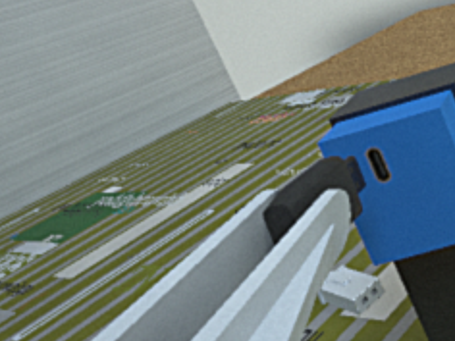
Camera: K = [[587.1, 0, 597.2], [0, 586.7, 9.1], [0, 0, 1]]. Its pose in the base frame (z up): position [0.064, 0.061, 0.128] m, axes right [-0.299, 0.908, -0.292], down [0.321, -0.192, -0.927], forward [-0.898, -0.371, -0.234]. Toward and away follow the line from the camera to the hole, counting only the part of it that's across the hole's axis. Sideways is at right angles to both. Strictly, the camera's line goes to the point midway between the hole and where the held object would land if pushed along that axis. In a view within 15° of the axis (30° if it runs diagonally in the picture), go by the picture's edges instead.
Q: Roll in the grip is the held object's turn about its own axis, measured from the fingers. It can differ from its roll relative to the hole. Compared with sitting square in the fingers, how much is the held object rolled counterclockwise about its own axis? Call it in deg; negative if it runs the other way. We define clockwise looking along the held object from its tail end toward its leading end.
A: 17.5
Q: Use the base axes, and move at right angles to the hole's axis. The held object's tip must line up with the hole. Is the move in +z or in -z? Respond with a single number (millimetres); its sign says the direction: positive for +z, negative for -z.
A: -4.1
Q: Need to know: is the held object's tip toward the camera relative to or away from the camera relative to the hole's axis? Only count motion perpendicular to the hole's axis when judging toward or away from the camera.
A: Toward
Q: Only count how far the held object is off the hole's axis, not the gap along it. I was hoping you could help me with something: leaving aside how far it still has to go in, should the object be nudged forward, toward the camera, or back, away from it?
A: back
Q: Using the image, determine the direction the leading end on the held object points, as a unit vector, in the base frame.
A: [-0.96, -0.25, -0.09]
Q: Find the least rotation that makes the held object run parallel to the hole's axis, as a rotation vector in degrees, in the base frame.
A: [-2, 5, 4]
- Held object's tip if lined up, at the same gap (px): (362, 187)
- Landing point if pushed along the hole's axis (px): (373, 150)
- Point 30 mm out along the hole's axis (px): (324, 242)
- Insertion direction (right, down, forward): [-0.01, -0.24, 0.97]
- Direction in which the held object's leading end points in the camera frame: [0.09, -0.17, 0.98]
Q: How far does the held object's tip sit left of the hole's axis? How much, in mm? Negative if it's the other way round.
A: 3.1
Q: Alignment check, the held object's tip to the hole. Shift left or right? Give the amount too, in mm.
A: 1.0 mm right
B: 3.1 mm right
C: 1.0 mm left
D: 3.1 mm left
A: B
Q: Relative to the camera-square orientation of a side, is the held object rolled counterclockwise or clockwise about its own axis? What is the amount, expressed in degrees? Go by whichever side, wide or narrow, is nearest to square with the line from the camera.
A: Clockwise, 25.2°
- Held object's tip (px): (356, 172)
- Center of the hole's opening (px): (378, 164)
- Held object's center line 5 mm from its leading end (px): (345, 182)
